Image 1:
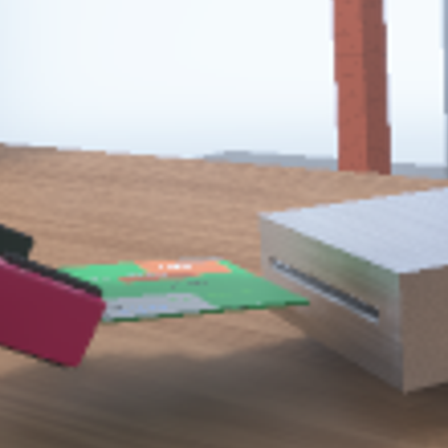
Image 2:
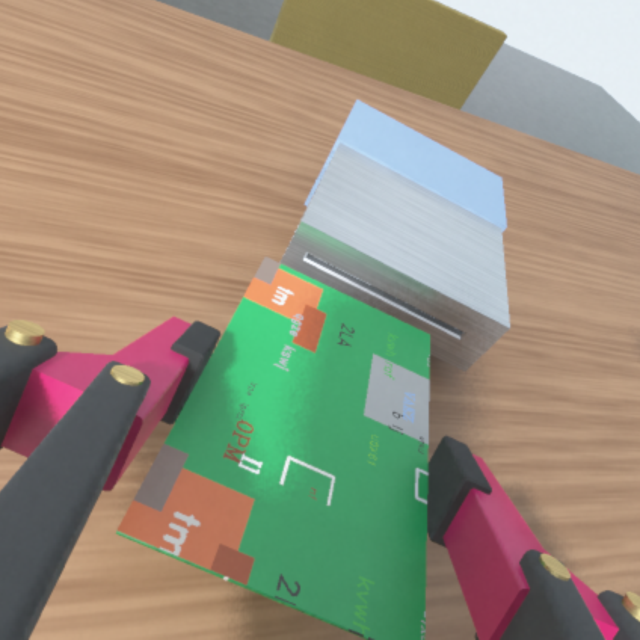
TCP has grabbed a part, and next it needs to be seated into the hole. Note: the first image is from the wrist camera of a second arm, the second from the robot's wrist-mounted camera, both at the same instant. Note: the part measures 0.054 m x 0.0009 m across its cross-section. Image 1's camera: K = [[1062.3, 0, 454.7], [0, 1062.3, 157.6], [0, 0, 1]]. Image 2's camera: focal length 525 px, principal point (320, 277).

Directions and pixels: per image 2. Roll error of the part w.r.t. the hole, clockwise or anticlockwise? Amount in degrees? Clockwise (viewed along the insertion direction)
2° anticlockwise
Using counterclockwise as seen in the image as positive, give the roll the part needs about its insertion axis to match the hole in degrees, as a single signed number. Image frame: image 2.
-2
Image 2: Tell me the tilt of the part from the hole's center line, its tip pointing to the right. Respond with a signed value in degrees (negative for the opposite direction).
-2
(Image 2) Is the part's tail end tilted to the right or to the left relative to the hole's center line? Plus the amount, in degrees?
2° right
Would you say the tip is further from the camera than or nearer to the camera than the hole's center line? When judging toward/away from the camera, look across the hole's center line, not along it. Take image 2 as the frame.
Nearer
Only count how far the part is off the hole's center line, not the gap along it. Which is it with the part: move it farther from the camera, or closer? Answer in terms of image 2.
Move it farther from the camera, 4.4 mm.
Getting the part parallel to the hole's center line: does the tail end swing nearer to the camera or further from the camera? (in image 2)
Further
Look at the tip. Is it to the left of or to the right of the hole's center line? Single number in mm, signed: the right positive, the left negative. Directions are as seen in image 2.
-10.8
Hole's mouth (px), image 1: (319, 287)
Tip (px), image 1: (259, 278)
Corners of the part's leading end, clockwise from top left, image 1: (220, 257), (306, 298), (306, 303), (220, 261)
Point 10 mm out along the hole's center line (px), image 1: (277, 294)
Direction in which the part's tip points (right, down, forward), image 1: [0.84, -0.01, 0.54]
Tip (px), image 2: (348, 296)
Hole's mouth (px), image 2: (385, 296)
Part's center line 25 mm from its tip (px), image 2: (334, 351)
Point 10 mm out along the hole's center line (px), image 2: (380, 317)
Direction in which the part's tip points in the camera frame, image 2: [0.18, -0.53, 0.83]
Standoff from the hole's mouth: 9.4 mm
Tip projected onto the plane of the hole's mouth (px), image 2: (353, 277)
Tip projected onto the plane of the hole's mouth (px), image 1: (297, 271)
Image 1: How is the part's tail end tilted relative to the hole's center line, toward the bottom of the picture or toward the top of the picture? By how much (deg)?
5° up
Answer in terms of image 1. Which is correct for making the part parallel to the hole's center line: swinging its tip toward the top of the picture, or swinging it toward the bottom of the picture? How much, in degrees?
5° up
